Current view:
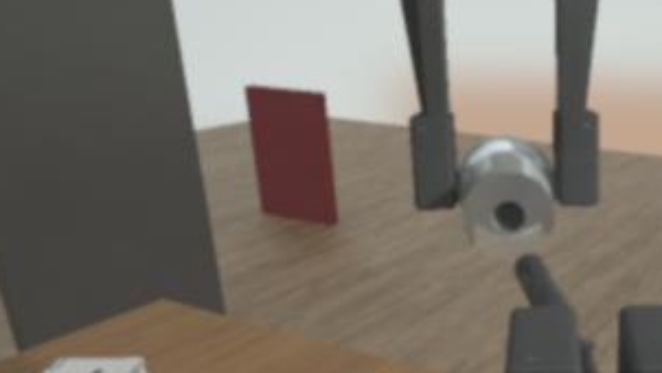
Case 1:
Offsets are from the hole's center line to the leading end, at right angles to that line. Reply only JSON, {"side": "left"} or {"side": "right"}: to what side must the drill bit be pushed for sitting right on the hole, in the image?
{"side": "left"}
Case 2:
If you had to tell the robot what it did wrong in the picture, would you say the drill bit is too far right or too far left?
I'd say it's too far right.
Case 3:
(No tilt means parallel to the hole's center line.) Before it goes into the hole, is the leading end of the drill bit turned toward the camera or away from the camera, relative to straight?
away
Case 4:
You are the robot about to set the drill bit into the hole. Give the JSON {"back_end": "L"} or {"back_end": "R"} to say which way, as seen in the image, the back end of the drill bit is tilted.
{"back_end": "R"}
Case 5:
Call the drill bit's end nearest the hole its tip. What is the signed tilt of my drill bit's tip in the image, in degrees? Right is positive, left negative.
-8°
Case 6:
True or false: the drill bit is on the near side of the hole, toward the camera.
False
